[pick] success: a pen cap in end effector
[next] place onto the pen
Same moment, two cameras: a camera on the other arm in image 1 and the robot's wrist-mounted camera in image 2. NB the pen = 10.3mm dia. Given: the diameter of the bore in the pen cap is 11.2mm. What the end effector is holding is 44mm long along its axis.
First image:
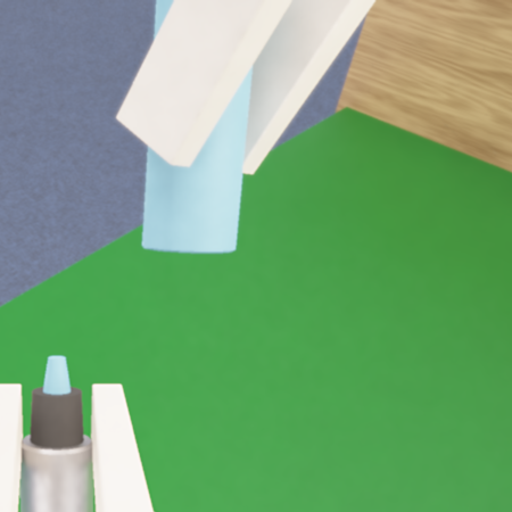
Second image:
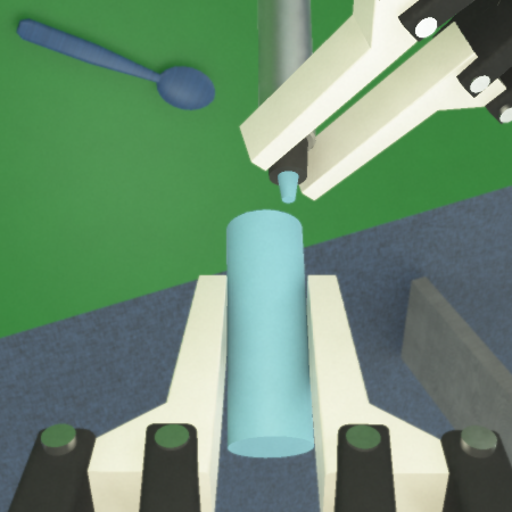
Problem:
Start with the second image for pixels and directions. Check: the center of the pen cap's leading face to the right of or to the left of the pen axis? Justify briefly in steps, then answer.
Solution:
Leading end at (264, 228), pen at (288, 199)
Gap along the axis ≈ 19.9 mm
Pushed straight on, it lands at (263, 144)
Its miss has a component of 24.0 px to the left
Scale that way ≈ 4.48 px/mm
Offset = 24.0 / 4.48 = 5.4 mm
Answer: Left

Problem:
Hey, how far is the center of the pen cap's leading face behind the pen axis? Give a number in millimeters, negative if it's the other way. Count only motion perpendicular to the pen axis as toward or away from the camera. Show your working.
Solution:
The second image: leading end at (264, 228), pen at (288, 199)
The first image: leading end at (188, 249), pen at (56, 357)
Let g be the gap along the axis, d the offset away from the second image's camera, and s the offset to the right in the second image
s ≈ -5.4 mm
In the second image it looks 5.6 mm out along the axis: 0.87 g + 0.5 d + 0.01 s = 5.6
In the first image it looks 21.5 mm across the axis (right is positive): -0.77 d - 0.64 s = 21.5
Solving: g = 20.0 mm, d = -23.4 mm
Answer: -23.4

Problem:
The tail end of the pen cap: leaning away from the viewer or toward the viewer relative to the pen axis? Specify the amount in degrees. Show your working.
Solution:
Leading end at (264, 228)
30 mm back along its center line: (268, 371)
If it were straight, that would be at (265, 374)
The difference has a component of 2.4 px toward the viewer
At about 1.58 px/mm, that's 2.4 / 1.58 = 1.5 mm
Its tail end leans asin(1.5 / 30) = 3° that way, so its leading end points away from the viewer
Answer: 3 degrees toward

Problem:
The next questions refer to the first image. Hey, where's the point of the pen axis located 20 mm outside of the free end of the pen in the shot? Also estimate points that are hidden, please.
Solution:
(56, 246)

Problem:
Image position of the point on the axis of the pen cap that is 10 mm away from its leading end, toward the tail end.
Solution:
(193, 185)

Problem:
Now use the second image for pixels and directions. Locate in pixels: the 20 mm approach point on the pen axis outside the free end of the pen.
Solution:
(290, 276)

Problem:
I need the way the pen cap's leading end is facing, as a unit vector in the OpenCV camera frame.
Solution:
[-0.02, -0.90, 0.43]

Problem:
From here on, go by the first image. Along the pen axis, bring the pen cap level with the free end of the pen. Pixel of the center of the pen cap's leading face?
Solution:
(183, 368)
